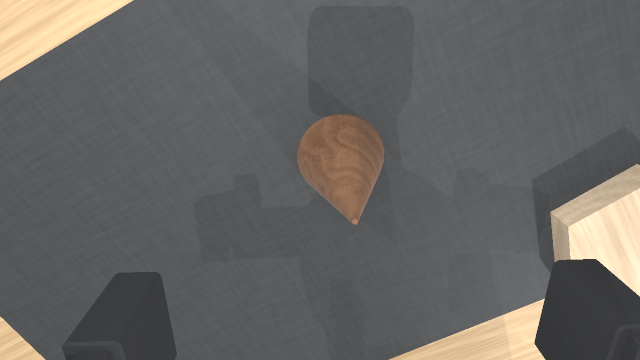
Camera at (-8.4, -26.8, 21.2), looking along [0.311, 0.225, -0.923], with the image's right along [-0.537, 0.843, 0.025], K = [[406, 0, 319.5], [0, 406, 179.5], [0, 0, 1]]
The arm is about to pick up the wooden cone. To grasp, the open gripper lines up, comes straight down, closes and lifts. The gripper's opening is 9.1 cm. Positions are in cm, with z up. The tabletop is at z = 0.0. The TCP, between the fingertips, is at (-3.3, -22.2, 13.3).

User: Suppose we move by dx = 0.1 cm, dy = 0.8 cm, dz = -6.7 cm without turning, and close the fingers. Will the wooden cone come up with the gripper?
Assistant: Yes.

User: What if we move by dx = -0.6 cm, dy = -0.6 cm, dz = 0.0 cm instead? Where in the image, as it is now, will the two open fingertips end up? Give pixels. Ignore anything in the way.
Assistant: (155, 287) and (539, 276)
